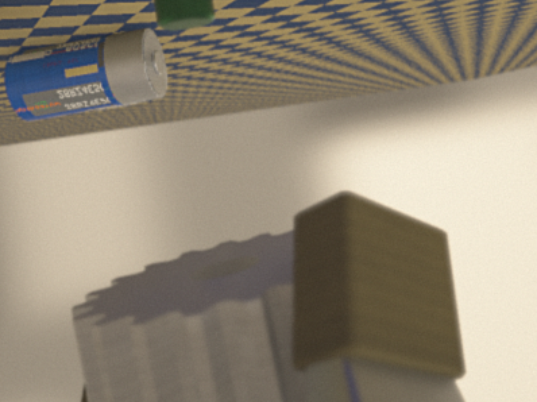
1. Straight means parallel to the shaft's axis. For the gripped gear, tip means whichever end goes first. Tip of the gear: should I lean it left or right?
Right.
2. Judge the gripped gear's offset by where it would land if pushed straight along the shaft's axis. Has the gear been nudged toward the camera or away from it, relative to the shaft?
Away from it
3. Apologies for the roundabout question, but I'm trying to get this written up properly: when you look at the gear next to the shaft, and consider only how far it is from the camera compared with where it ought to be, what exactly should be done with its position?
Move it closer to the camera
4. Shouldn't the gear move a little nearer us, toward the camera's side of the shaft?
Yes
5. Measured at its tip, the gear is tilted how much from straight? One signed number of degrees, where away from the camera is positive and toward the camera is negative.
-2.2°
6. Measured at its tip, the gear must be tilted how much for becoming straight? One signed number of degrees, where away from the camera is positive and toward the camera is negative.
+2.2°
